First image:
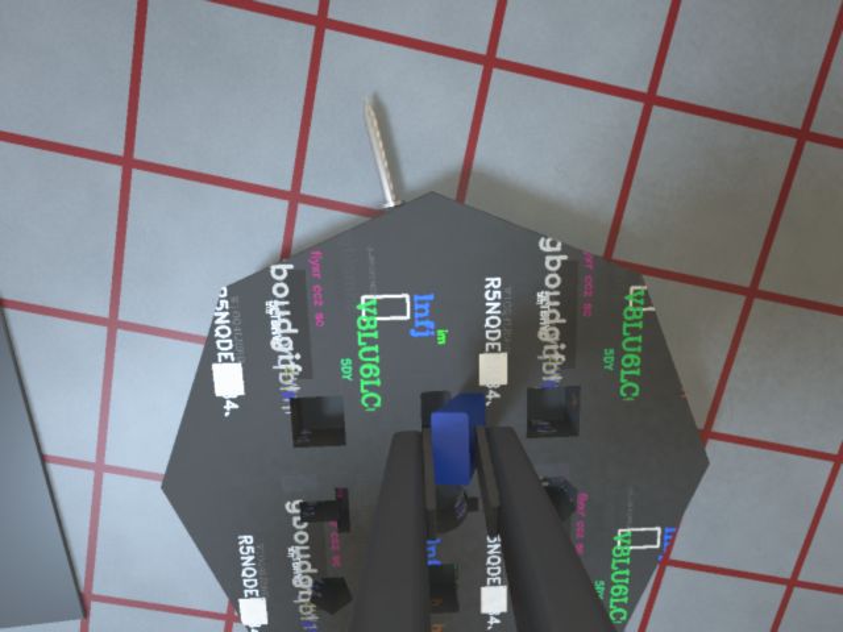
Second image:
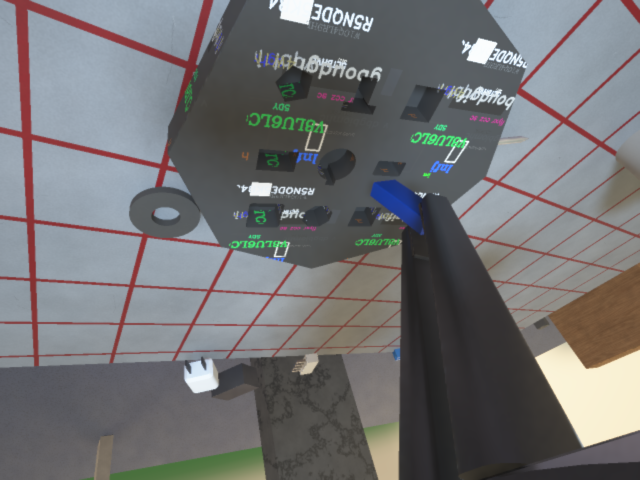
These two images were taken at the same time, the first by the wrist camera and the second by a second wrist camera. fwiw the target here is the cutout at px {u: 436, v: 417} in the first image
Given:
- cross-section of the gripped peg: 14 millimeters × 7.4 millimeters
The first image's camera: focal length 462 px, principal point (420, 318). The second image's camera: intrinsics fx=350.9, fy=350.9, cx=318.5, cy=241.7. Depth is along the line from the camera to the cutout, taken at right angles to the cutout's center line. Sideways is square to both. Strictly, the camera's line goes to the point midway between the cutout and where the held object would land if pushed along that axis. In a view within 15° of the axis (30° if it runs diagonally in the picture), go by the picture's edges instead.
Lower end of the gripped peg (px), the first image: (471, 419)
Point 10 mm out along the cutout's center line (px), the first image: (439, 432)
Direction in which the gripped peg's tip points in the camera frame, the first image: [0.23, 0.04, 0.97]
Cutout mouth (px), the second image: (389, 168)
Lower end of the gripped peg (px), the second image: (383, 187)
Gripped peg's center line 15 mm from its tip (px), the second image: (403, 202)
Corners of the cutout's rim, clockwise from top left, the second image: (378, 160), (406, 162), (399, 176), (371, 175)
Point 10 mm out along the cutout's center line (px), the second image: (397, 183)
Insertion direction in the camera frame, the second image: [-0.25, -0.76, 0.60]
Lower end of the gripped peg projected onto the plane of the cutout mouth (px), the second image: (381, 184)
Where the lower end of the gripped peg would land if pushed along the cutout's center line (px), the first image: (470, 415)

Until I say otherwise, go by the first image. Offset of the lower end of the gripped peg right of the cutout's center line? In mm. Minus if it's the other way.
9.1

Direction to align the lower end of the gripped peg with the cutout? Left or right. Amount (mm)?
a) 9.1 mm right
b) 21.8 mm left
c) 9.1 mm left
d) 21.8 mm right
c

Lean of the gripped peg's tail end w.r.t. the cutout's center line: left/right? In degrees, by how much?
11° left

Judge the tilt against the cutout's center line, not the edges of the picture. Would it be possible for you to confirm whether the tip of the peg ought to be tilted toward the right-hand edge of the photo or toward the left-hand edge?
It ought to be tilted toward the left-hand edge.

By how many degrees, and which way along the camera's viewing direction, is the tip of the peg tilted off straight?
16° away from the camera

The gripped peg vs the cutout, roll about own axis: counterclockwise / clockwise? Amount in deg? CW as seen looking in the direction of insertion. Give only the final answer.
1° counterclockwise

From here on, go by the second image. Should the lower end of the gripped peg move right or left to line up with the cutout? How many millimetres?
6.6 mm right

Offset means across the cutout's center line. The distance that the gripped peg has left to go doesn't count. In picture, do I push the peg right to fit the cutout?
Yes
